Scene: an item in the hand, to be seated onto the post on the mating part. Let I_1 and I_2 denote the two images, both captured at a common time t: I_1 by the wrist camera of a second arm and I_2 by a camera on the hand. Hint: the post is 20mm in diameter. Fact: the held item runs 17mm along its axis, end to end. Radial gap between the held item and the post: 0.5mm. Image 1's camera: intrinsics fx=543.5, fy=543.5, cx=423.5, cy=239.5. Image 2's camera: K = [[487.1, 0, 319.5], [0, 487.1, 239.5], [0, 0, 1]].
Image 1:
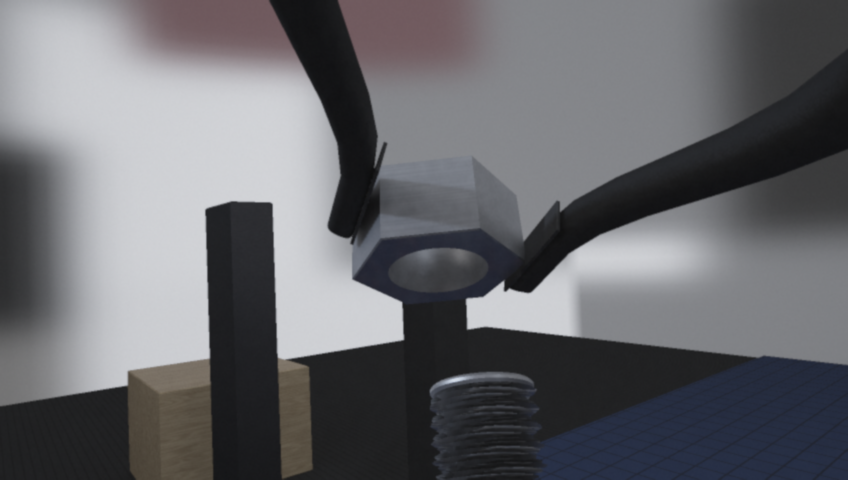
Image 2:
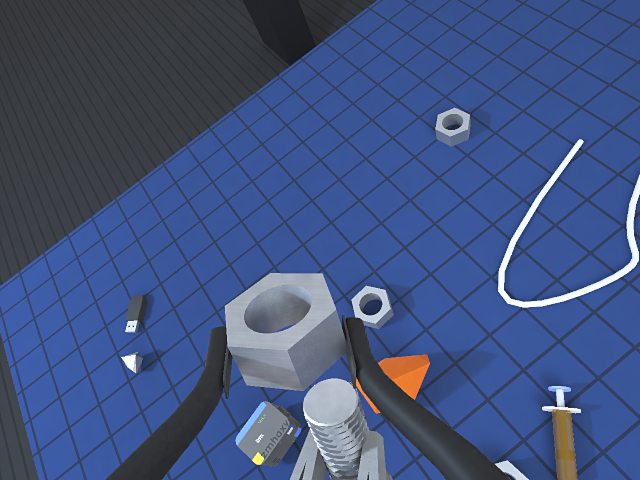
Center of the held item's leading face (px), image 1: (438, 272)
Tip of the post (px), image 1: (481, 385)
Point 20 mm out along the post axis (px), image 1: (471, 287)
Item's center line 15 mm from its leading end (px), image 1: (434, 211)
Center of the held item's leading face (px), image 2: (293, 347)
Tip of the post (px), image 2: (329, 400)
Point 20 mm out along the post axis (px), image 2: (315, 359)
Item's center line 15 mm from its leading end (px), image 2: (279, 312)
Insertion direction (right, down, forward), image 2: [0.24, 0.81, 0.53]
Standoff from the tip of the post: 2.45 cm
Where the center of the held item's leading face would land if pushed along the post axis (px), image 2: (312, 396)
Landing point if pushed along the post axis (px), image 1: (446, 389)
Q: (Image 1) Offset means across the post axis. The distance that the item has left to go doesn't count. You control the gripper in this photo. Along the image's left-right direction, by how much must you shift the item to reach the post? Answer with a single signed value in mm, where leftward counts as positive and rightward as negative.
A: -6.5 mm
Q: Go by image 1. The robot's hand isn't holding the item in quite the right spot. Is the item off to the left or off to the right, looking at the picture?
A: It's off to the left.
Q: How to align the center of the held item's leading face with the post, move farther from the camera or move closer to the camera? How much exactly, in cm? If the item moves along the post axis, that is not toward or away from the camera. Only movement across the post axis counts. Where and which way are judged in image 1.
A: Closer, 0.08 cm
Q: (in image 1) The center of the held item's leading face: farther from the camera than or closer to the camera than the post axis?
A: Farther
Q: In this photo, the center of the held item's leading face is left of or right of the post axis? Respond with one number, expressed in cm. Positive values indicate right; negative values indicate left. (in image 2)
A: -0.51
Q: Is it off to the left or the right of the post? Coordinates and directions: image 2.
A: left
